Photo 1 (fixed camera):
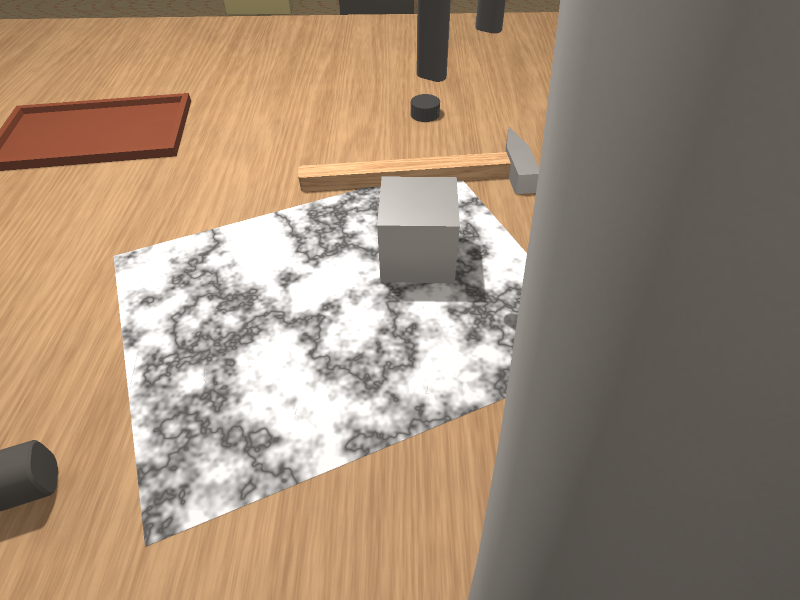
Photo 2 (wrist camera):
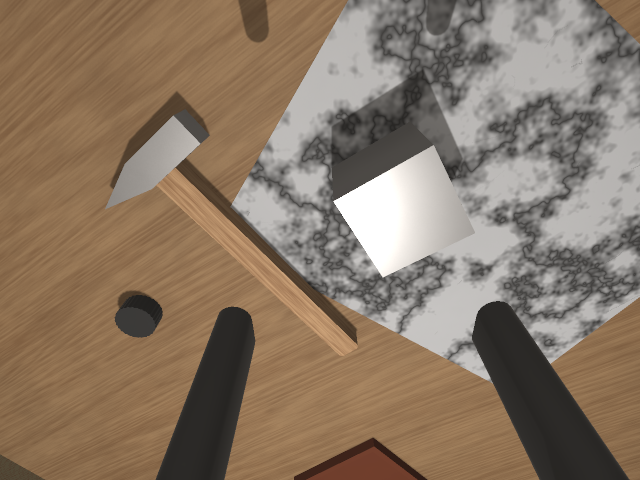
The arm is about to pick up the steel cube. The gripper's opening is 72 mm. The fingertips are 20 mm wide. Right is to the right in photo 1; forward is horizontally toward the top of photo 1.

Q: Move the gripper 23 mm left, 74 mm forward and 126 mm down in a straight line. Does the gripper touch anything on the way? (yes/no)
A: no
